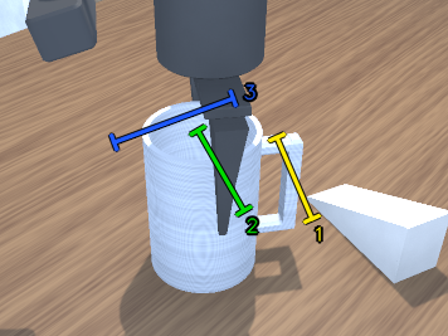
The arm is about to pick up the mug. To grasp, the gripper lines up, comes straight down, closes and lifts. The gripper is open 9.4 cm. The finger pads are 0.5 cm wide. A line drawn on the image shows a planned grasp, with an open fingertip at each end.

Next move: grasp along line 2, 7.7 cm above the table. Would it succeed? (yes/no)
yes
